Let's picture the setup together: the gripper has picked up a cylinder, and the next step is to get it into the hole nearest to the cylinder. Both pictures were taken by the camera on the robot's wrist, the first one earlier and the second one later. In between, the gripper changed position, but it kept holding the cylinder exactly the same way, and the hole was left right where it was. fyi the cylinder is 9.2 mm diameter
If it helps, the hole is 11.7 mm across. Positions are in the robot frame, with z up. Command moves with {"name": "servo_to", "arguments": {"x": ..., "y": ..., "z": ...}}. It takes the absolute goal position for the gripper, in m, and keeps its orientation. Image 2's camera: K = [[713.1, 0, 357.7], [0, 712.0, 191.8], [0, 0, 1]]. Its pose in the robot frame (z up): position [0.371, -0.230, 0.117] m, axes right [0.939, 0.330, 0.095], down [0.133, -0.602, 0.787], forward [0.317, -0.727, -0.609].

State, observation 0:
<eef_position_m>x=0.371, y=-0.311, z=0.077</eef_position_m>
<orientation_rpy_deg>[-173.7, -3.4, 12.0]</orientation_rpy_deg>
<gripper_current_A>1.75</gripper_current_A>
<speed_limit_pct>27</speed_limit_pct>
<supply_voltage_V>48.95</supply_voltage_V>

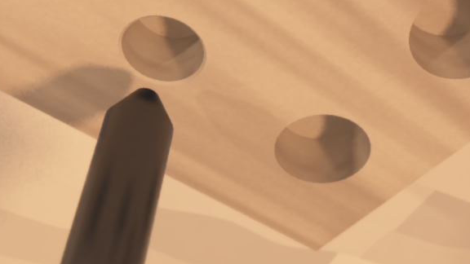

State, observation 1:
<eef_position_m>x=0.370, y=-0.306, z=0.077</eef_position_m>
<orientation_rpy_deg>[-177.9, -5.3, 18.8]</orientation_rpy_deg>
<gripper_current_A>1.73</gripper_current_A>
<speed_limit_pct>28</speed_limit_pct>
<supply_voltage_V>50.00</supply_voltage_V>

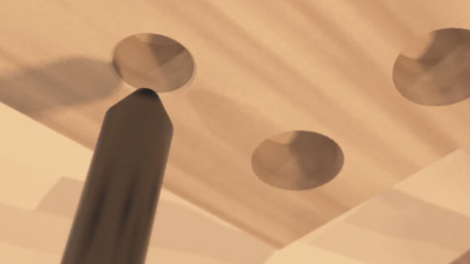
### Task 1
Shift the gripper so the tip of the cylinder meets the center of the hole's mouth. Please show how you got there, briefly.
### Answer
Now at x=0.370, y=-0.306, z=0.077
Move by x=0.000, y=0.000, z=-0.007
x: 0.370 + 0.000 = 0.370
y: -0.306 + 0.000 = -0.306
z: 0.077 - 0.007 = 0.070
So: {"name": "servo_to", "arguments": {"x": 0.370, "y": -0.306, "z": 0.070}}
